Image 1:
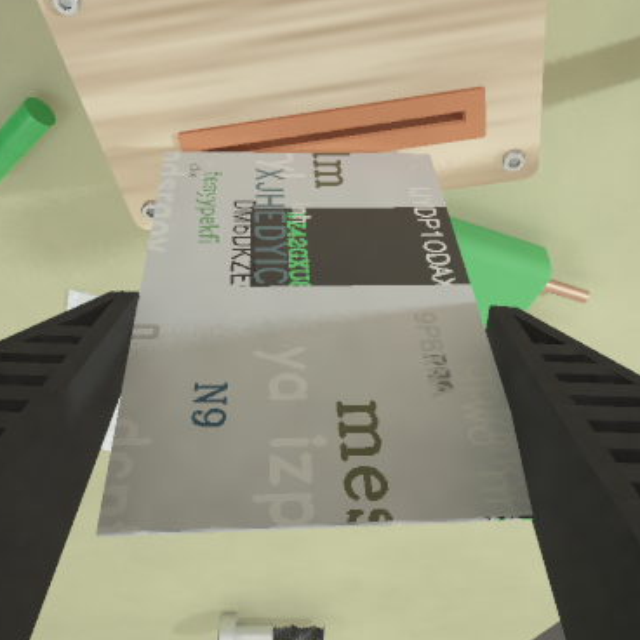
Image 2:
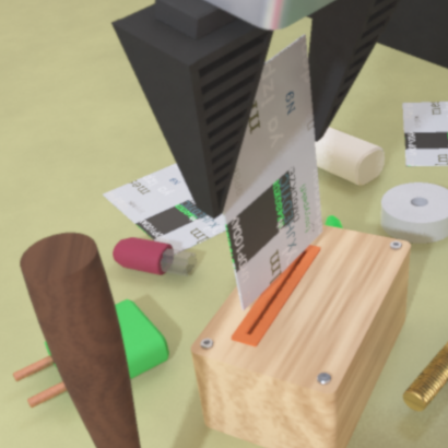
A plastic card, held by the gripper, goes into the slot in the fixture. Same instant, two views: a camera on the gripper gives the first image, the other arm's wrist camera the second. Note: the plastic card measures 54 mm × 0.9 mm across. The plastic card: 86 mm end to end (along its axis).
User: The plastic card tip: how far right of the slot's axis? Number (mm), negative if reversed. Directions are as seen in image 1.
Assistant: -6
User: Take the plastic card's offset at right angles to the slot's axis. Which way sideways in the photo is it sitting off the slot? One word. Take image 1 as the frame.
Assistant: left
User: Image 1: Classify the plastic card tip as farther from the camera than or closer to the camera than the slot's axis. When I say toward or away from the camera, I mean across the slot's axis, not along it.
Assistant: farther
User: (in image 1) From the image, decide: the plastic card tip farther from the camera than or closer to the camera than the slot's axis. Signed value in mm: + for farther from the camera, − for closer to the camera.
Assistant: 2
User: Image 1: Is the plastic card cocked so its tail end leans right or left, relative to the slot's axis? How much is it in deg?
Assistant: 4.4° right
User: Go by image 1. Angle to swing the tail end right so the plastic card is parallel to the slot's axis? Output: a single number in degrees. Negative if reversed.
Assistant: -4.4
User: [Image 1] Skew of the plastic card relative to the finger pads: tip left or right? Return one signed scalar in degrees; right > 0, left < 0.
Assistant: -4.4
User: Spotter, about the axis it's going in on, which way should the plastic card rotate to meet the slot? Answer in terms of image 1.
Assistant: Counterclockwise
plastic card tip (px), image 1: (299, 154)
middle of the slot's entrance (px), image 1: (331, 136)
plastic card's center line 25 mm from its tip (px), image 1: (304, 226)
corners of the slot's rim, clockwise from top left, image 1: (206, 150), (460, 113), (460, 121), (208, 158)
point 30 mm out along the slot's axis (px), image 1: (329, 220)
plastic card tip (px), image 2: (284, 269)
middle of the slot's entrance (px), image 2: (278, 289)
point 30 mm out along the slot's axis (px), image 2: (273, 227)
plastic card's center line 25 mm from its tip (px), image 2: (277, 219)
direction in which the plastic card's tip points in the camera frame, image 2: [0.17, 0.74, 0.65]
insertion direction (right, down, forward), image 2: [0.12, 0.78, 0.62]
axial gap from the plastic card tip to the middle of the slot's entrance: 5 mm
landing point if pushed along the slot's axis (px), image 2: (285, 279)
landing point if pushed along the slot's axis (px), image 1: (300, 141)
